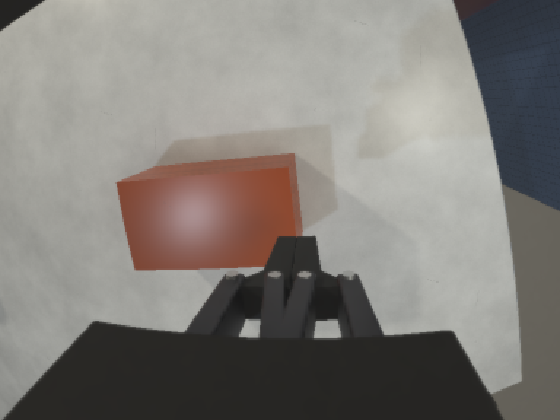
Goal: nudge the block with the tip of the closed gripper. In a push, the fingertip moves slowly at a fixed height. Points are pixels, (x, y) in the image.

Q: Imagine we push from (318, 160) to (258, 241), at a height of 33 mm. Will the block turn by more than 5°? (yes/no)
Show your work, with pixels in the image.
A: In the image, it goes mostly down.
The center of mass is at (216, 210).
The push's line passes right of the center of mass.
Pushing down, right of the center of mass, turns it clockwise.
Answer: yes
